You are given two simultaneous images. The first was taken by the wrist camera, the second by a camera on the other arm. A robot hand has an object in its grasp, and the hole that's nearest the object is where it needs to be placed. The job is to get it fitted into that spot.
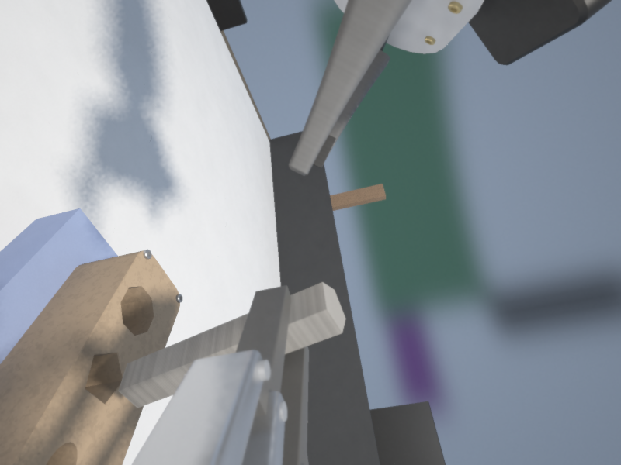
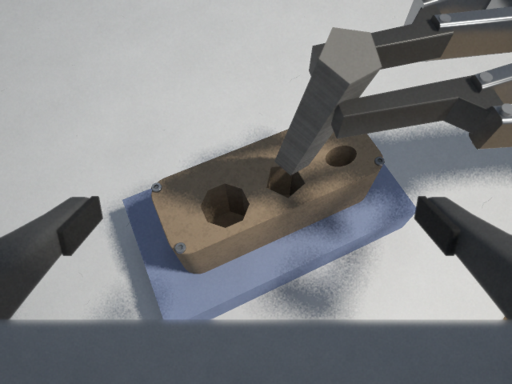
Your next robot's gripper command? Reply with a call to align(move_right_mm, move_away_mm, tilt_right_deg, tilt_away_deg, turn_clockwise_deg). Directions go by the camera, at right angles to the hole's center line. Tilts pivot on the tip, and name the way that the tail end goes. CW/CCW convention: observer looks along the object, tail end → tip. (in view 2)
align(-2.7, -5.4, -8, 13, -11)
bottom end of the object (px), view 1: [138, 383]
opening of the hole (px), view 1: [106, 375]
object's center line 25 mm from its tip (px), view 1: [177, 367]
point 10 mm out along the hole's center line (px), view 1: [124, 372]
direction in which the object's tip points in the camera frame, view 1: [-0.87, 0.41, 0.26]
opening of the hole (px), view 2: [284, 179]
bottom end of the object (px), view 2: [291, 158]
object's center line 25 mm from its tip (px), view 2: [300, 143]
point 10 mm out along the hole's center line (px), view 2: [285, 171]
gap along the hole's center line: 18 mm
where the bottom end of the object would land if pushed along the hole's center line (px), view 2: [289, 173]
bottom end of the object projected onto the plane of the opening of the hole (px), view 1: [105, 388]
